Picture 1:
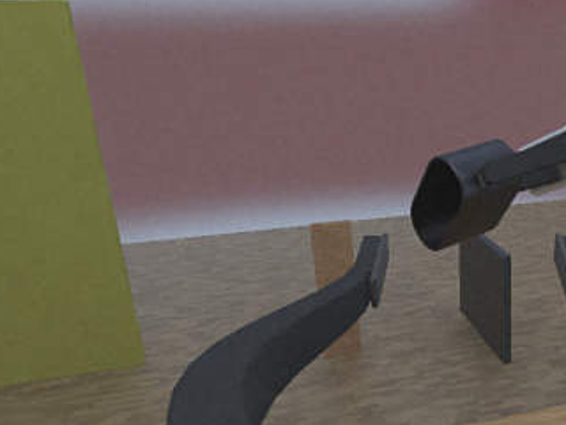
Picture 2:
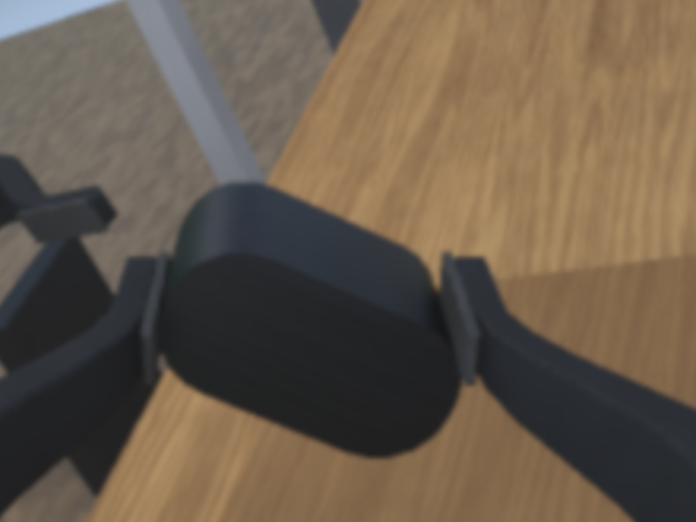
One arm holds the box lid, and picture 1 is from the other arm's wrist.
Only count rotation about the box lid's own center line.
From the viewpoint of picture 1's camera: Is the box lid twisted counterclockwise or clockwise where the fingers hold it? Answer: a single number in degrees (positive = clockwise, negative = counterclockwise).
-26
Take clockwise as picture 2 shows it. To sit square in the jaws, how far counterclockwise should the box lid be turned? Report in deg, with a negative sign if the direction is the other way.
26
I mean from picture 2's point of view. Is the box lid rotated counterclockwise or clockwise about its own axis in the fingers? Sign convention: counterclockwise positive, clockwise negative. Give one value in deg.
-26
